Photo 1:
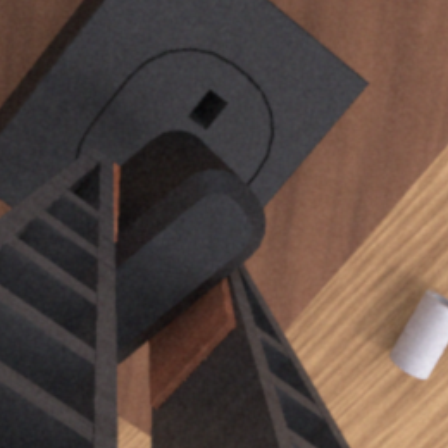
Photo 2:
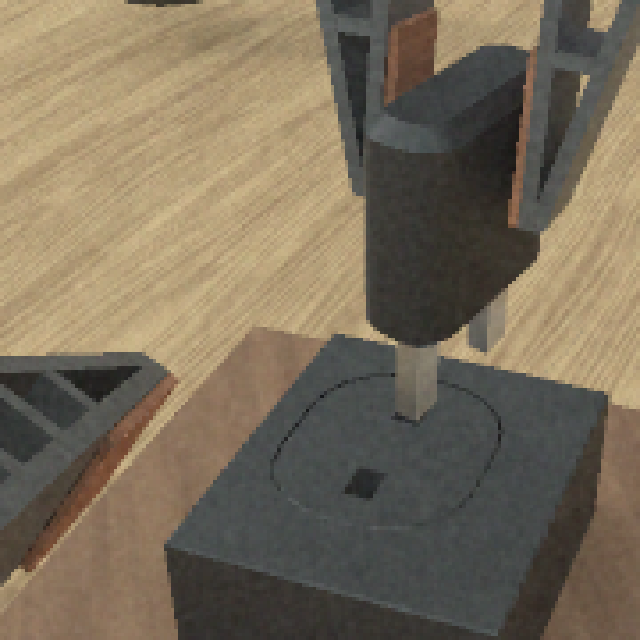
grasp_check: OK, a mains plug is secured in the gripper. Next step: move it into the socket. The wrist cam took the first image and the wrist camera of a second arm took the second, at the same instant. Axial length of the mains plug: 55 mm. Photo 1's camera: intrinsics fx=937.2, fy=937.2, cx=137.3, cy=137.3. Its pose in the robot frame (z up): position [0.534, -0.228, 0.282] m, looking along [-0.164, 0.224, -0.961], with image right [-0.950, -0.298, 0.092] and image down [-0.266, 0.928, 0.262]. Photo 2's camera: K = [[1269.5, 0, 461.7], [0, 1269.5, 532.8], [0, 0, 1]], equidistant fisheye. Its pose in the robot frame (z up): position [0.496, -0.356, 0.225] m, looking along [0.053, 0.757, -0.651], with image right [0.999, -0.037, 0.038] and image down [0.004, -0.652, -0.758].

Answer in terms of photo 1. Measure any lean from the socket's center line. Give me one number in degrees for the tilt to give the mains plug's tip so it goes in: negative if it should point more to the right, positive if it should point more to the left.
-3.0°

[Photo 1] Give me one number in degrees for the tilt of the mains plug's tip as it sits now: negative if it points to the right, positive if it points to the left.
+3.0°

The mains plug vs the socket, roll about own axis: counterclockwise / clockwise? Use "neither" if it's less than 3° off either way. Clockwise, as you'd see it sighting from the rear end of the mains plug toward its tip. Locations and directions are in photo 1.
clockwise

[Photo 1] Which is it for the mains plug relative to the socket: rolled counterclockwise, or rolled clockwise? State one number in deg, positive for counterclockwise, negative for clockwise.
-12.8

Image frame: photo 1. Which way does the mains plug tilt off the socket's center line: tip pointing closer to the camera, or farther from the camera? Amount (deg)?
3.9° farther

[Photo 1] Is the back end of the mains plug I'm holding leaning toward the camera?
Yes.

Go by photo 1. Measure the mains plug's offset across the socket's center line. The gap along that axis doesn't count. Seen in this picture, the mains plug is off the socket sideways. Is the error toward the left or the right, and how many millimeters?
Toward the left, 13.5 mm

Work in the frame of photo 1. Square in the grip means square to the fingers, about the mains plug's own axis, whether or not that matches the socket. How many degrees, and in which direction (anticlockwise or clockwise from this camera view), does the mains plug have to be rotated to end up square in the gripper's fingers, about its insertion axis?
12.8°, anticlockwise

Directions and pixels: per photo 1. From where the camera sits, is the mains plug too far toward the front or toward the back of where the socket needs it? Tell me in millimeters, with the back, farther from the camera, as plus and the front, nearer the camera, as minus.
+0.7 mm

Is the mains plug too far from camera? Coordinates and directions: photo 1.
Yes
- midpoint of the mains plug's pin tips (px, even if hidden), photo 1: (117, 188)
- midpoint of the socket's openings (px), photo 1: (174, 150)
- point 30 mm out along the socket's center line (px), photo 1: (196, 197)
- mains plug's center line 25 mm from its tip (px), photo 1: (131, 222)
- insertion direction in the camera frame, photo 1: [-0.09, -0.26, 0.96]
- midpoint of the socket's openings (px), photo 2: (389, 445)
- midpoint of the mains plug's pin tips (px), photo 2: (452, 374)
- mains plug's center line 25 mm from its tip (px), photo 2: (457, 251)
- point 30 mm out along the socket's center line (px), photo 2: (390, 291)
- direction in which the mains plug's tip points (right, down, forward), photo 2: [-0.04, 0.70, 0.71]
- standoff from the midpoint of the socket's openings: 8.9 mm
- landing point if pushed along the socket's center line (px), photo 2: (450, 417)
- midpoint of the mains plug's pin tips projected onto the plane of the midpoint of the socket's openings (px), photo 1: (114, 174)

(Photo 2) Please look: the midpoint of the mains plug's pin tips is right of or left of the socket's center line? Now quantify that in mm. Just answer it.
10.4 mm right
